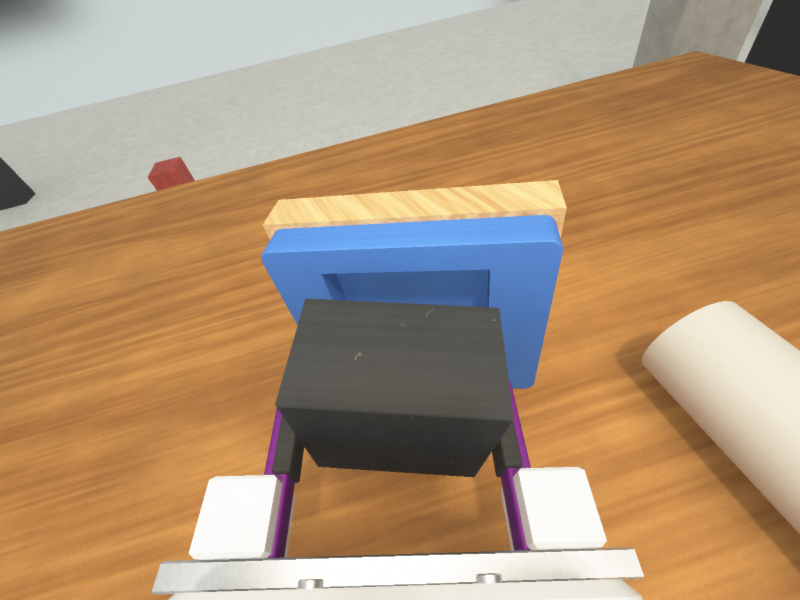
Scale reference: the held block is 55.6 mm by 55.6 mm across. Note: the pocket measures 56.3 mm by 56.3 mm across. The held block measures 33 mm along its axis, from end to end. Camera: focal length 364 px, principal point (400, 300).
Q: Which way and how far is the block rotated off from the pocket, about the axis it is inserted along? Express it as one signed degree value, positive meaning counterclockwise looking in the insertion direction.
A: -9°
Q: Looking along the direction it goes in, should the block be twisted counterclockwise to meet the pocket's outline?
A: Yes.
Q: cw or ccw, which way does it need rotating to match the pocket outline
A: ccw
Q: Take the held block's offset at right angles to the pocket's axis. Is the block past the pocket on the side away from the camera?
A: No
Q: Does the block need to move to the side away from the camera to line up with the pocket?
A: Yes
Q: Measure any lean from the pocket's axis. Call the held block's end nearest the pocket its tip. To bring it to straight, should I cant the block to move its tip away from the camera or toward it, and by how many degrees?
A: Tip away from the camera, 4°
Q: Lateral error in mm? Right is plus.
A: -2.9 mm
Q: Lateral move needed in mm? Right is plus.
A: 2.9 mm
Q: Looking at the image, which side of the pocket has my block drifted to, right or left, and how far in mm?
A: Left, 2.9 mm
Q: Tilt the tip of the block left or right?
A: Right
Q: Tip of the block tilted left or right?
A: Left
